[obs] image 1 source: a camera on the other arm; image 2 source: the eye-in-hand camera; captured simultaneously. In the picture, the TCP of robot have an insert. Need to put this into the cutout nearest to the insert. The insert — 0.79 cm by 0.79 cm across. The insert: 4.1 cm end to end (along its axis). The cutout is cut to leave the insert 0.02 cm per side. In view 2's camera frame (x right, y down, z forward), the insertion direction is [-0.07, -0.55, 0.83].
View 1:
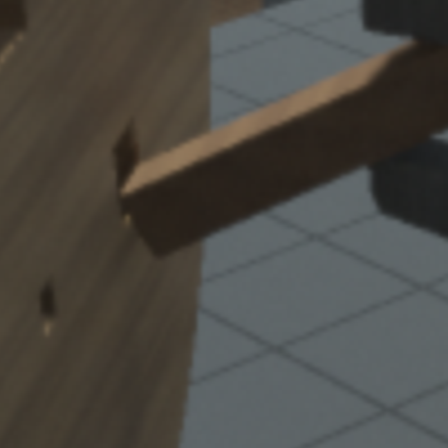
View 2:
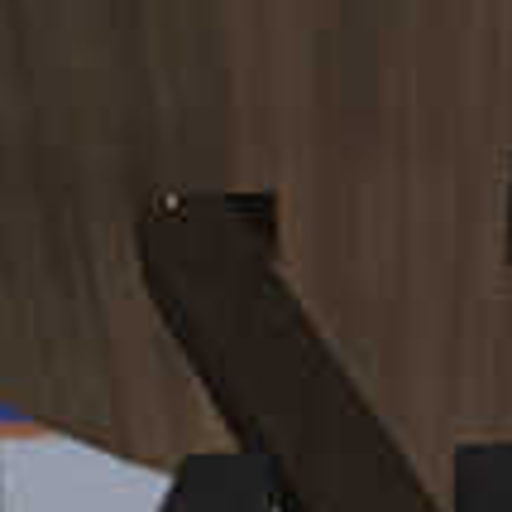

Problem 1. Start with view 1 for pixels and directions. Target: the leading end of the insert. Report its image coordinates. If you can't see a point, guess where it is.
(144, 213)

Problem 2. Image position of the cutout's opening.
(128, 172)

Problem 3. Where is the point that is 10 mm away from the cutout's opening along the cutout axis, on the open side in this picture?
(221, 170)

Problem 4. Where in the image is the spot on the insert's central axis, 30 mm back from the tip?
(392, 101)

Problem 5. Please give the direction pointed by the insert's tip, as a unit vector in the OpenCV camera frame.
[-0.86, 0.40, 0.31]

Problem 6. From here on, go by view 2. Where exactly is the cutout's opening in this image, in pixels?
(228, 231)

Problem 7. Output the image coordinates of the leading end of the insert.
(179, 234)

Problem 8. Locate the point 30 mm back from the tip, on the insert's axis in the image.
(342, 490)

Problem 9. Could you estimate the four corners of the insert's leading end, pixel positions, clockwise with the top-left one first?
(136, 218), (213, 190), (220, 249), (146, 276)

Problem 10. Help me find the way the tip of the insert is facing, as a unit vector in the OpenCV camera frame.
[-0.46, -0.48, 0.75]

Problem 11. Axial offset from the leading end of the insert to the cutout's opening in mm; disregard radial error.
1.6 mm

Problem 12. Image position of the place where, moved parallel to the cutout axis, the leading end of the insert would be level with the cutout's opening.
(179, 221)

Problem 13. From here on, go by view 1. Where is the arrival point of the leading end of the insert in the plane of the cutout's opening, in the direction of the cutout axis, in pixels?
(129, 213)

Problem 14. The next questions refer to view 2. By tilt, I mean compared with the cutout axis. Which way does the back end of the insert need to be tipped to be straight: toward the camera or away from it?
The back end needs to be tipped away from the camera.

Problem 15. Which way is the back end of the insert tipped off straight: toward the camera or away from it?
The back end is tipped toward the camera.

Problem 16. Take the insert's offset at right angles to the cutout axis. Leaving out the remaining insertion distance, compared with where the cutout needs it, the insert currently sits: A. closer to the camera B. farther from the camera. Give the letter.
A

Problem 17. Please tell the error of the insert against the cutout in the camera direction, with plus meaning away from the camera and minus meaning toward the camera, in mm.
-1.3 mm

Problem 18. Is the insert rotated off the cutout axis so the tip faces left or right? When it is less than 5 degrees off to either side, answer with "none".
Left

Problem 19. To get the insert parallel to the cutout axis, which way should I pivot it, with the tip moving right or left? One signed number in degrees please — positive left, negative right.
-23

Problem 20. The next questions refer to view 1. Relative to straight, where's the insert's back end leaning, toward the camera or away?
It's leaning toward the camera.

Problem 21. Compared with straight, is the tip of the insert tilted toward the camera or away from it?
The tip is tilted 10° away from the camera.
